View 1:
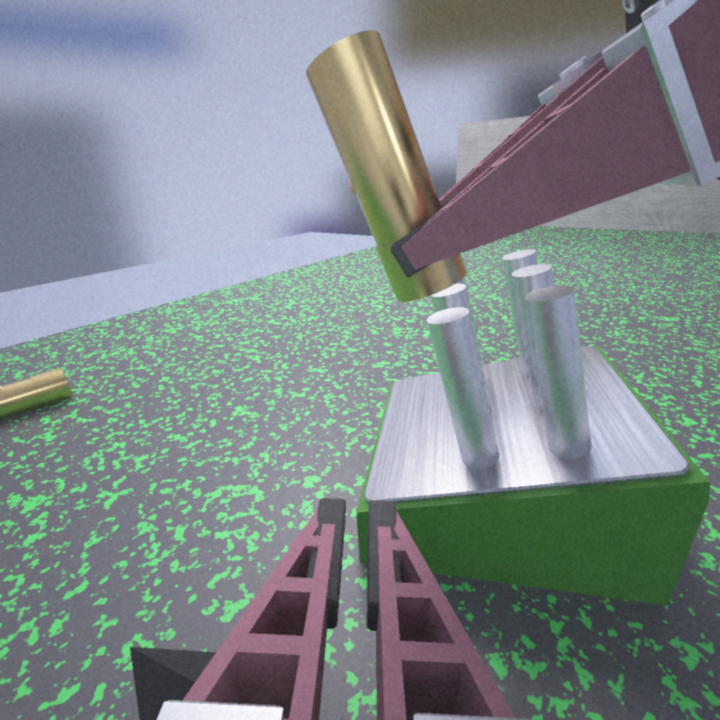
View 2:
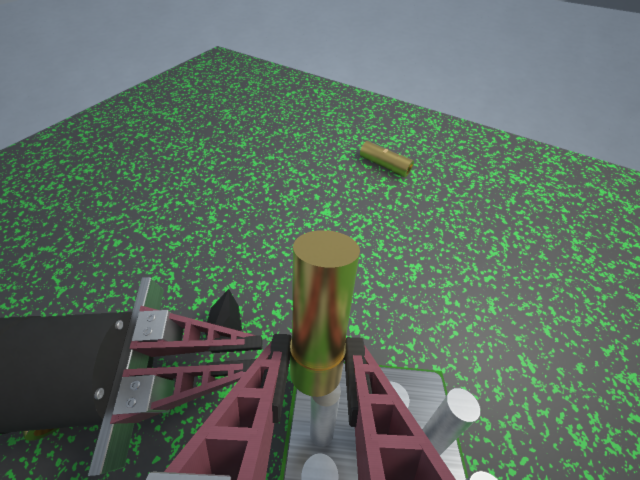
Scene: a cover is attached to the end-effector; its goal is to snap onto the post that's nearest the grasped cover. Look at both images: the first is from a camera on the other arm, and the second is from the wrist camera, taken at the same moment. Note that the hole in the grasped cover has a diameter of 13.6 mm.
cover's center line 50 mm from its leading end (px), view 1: (362, 107)

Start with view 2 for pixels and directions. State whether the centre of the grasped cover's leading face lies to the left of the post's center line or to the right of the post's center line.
left

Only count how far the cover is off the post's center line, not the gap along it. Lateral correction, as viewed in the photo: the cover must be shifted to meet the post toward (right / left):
Right
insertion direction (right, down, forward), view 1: [0.29, 0.89, 0.36]
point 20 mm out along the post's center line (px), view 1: (433, 252)
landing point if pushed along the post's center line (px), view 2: (315, 383)
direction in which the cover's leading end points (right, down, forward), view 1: [0.41, 0.86, 0.30]
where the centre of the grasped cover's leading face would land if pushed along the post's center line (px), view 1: (440, 322)
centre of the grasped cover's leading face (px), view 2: (315, 371)

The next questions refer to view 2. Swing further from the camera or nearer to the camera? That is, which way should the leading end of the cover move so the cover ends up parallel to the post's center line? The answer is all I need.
further

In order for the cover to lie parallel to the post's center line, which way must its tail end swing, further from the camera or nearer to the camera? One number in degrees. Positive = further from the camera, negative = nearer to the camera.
-8

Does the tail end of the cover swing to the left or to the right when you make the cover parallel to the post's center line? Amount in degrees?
left, 1°
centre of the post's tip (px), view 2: (325, 390)
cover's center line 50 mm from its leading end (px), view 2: (323, 278)
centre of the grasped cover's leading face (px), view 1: (431, 286)
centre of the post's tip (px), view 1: (447, 315)
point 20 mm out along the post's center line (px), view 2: (327, 367)

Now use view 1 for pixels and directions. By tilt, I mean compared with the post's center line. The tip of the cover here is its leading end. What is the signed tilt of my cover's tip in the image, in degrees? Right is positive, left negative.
7°

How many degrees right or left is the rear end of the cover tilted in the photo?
7° left.
